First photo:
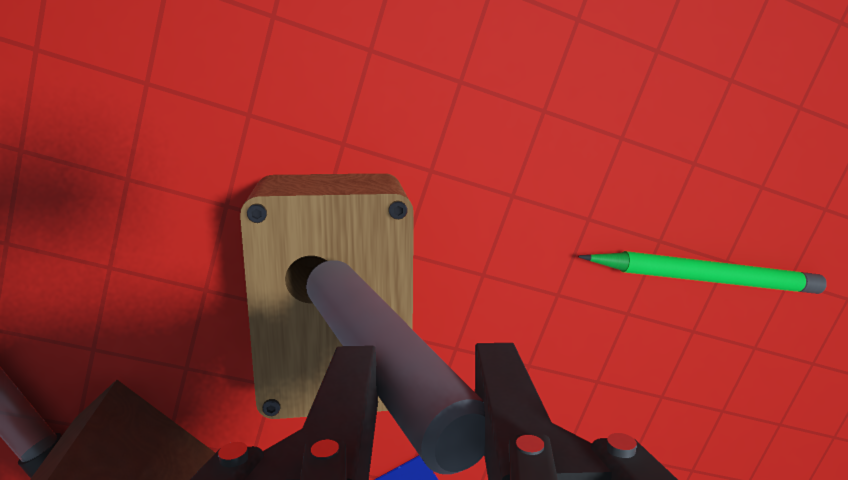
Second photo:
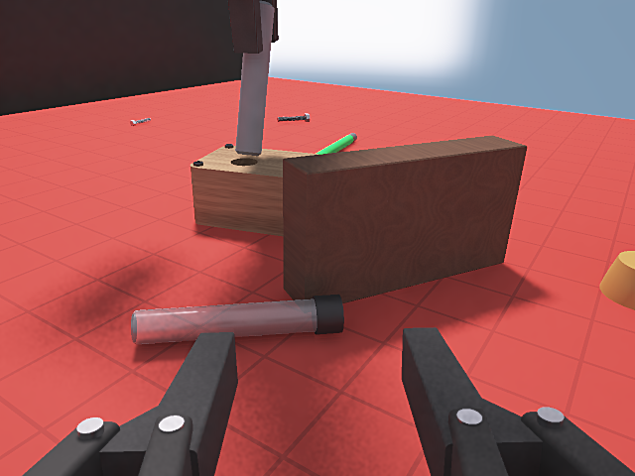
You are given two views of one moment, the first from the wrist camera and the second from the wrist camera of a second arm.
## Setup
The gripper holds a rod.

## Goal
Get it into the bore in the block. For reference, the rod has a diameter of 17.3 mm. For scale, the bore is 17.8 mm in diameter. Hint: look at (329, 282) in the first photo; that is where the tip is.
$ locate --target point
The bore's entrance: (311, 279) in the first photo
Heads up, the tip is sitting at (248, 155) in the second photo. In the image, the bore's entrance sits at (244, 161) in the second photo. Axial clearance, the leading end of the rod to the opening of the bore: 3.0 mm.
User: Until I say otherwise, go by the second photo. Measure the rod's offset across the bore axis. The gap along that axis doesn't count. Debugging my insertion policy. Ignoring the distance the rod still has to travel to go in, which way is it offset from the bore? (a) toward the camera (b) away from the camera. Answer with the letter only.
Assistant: b
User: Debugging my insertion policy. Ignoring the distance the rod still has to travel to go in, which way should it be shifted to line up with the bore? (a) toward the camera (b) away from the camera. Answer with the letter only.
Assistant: a
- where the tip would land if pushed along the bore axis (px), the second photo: (248, 159)
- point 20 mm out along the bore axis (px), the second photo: (243, 131)
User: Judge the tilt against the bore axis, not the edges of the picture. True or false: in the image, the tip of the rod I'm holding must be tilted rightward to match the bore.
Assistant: True
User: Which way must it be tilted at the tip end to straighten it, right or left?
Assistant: right
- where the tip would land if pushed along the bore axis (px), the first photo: (330, 279)
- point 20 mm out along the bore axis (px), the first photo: (308, 302)
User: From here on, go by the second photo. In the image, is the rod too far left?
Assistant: No
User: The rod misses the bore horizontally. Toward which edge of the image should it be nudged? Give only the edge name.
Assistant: left
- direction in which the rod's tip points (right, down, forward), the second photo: [-0.11, 0.98, 0.15]
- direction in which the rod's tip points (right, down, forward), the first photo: [-0.43, -0.28, 0.86]
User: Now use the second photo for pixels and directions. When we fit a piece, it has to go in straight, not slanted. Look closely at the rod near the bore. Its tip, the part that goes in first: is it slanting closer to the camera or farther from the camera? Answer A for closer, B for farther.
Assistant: A
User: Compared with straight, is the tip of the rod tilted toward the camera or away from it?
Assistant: The tip is tilted 15° toward the camera.
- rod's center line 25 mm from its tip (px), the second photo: (251, 116)
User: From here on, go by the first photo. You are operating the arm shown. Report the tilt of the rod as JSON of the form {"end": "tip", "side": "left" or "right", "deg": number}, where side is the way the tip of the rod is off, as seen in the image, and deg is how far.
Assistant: {"end": "tip", "side": "left", "deg": 17}
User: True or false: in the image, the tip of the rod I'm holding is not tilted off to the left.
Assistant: False
